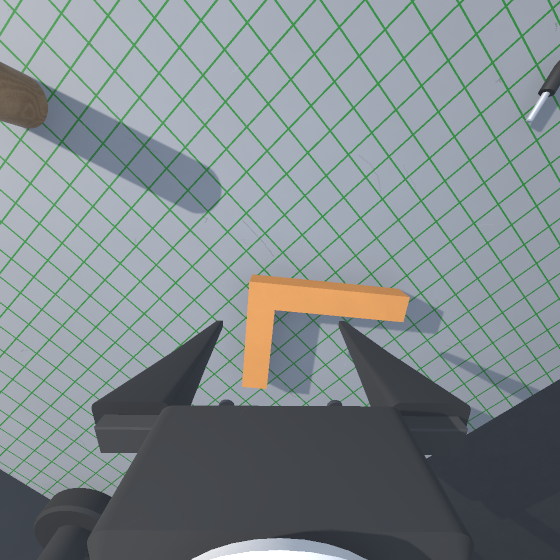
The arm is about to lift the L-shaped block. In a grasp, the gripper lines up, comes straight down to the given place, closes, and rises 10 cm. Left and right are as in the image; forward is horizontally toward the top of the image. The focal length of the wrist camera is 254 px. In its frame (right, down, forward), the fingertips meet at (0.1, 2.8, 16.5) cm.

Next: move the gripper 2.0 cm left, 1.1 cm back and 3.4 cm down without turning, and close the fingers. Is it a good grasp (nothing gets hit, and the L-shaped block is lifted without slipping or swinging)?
Yes.

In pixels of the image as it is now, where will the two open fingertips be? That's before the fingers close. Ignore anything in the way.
(207, 316) and (302, 316)

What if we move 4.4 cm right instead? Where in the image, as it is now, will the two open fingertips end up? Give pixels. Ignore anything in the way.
(290, 323) and (406, 323)

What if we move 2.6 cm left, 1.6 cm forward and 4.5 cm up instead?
(143, 335) and (305, 335)

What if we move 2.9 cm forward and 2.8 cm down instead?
(228, 269) and (333, 269)
